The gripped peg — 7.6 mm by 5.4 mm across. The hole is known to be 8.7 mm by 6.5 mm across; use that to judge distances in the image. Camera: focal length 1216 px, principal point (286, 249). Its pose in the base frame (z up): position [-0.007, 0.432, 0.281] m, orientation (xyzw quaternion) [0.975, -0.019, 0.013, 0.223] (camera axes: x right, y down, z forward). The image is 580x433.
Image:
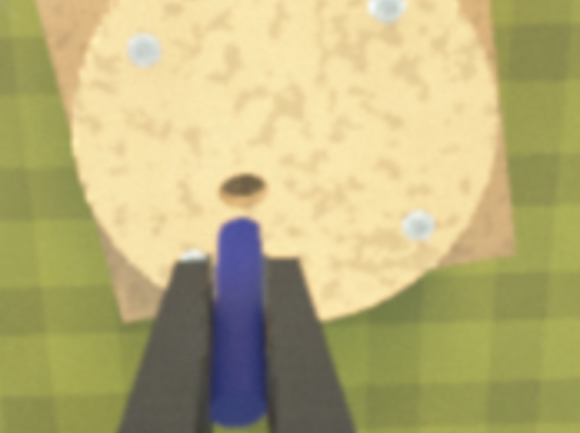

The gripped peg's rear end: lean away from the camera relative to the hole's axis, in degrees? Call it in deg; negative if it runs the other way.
0

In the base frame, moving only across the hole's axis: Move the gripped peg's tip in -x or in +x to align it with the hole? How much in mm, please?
+x, 0.9 mm

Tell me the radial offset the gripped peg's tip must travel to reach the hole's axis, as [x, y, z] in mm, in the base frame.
[0.9, 4.7, 0.0]

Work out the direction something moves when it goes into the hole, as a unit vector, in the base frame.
[0.00, 0.00, -1.00]

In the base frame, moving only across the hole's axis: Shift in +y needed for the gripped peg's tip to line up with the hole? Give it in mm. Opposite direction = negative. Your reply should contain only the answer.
4.7

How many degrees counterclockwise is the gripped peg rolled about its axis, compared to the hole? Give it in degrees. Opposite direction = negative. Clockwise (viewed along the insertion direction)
1

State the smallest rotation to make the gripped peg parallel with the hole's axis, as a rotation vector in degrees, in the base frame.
[0, 0, 0]

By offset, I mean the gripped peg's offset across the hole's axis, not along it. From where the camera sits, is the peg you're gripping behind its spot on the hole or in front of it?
Behind

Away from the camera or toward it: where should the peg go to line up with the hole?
Toward it

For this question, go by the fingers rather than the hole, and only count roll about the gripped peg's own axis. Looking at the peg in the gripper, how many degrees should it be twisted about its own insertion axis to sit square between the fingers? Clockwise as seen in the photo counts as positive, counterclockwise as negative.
10°

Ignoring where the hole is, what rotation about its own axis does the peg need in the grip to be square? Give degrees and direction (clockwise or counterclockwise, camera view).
10° clockwise
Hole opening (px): (243, 191)
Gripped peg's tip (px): (239, 231)
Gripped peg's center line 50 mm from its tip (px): (238, 392)
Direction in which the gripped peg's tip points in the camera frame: [-0.03, -0.44, 0.90]
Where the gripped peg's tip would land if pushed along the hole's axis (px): (239, 216)
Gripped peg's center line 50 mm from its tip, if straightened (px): (239, 392)
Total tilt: 0 deg
